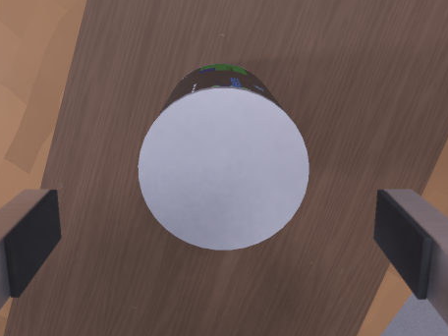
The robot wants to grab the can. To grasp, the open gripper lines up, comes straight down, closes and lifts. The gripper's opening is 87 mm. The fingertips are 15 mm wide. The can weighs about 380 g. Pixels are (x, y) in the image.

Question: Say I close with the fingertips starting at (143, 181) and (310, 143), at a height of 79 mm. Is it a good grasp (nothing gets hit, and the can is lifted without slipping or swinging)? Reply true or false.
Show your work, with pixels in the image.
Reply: Way in: clear.
The fingers overlap it by 31 mm from their tips.
Width at the pads: 73 mm
Once gripped, the pads press on it head-on.
Weight: about 380 g
Center of mass: (221, 138), 6 mm horizontally from the middle of where it's gripped
The pads can hold that.
Answer: true
